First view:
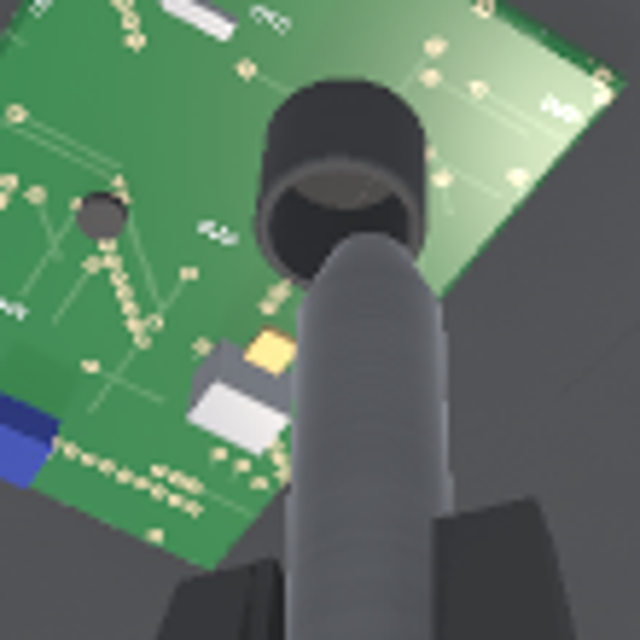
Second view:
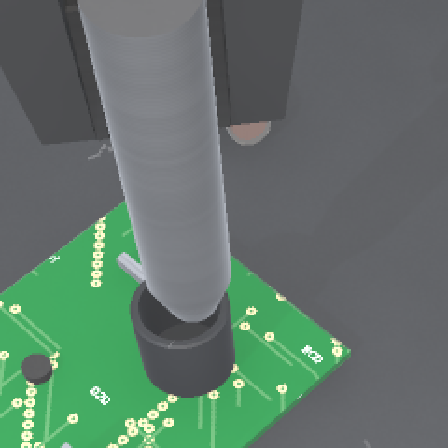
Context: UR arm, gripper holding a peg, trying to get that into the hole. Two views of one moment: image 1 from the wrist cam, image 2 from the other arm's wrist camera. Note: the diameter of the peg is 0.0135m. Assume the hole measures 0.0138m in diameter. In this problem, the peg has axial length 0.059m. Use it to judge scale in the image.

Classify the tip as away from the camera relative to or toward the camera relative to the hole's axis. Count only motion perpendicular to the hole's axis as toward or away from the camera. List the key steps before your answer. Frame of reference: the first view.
The first view: tip at [369, 265], hole at [339, 230]
The second view: tip at [192, 300], hole at [179, 305]
Let g be the gap along the axis, d the offset away from the first view's camera, and s the offset to the right in the first view
s ≈ 3.1 mm
In the first view it looks 3.1 mm out along the axis: 0.56 g + 0.83 d - 0.01 s = 3.1
In the second view it looks 0.4 mm out along the axis: 0.61 g - 0.72 d - 0.34 s = 0.4
Solving: g = 3.8 mm, d = 1.2 mm
Answer: Away

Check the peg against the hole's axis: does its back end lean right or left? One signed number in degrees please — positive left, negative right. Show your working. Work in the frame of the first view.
Tip at [369, 265]
30 mm back along its center line: [369, 494]
If it were straight, that would be at [360, 474]
The difference has a component of 11.0 px right
At about 11.97 px/mm, that's 11.0 / 11.97 = 0.9 mm
Its back end leans asin(0.9 / 30) = 2° that way, so its tip points left
Answer: -2

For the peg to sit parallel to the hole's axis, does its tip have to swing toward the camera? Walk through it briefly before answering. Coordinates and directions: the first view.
If it were straight, the peg would be seen about 35° from end-on
It's seen about 40° from end-on
Its back end leans 40 - 35 = 5° away from the camera, so its tip points toward the camera
Answer: No
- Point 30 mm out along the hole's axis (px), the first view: [325, 431]
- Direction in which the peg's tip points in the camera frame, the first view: [-0.02, -0.77, 0.64]
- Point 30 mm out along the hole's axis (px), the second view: [154, 171]
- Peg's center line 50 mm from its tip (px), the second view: [151, 57]
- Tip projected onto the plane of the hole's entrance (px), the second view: [195, 315]
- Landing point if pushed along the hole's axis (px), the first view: [370, 242]
